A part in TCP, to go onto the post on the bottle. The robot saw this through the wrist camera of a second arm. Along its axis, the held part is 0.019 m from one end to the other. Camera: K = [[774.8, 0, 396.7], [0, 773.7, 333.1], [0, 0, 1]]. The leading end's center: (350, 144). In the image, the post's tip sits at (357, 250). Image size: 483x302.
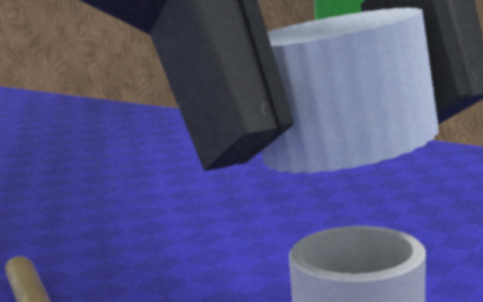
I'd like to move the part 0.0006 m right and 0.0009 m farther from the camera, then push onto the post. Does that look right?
No. That move goes the wrong way. Tilt the part's tail end 9 deg right, pivoting on its leading end. Shift the part 0.0006 m right and 0.0009 m closer to the camera. Then slide it straight on.
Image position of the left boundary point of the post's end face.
(291, 251)
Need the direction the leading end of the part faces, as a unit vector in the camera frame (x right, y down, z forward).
[0.16, 0.87, 0.46]
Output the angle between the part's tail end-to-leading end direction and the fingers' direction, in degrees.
24 deg
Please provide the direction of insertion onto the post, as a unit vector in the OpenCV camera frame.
[0.00, 0.87, 0.49]
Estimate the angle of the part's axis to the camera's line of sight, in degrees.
77 deg
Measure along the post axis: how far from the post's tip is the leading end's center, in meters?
0.0194 m
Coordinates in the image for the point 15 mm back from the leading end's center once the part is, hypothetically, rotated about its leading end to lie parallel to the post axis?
(347, 52)
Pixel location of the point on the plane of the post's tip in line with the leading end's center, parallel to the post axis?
(354, 248)
